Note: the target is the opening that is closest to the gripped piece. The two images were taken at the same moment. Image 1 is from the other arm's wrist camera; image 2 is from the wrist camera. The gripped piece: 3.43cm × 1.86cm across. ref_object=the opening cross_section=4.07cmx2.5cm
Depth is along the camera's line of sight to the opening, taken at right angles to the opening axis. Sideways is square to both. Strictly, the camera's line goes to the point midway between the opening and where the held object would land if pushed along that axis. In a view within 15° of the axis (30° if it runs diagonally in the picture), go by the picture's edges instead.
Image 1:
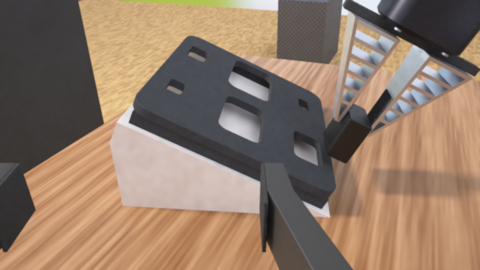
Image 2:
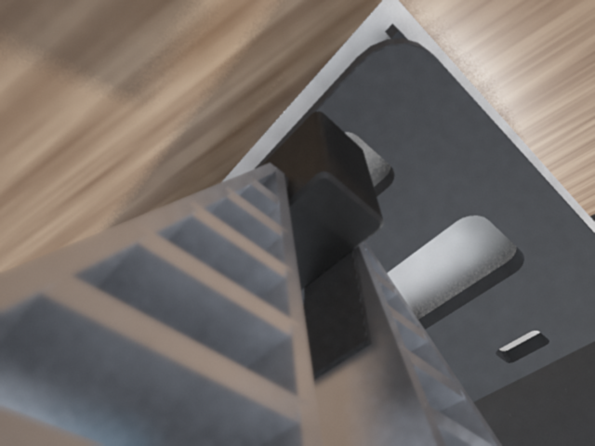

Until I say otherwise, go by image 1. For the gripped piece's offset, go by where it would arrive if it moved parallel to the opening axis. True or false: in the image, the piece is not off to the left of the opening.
True
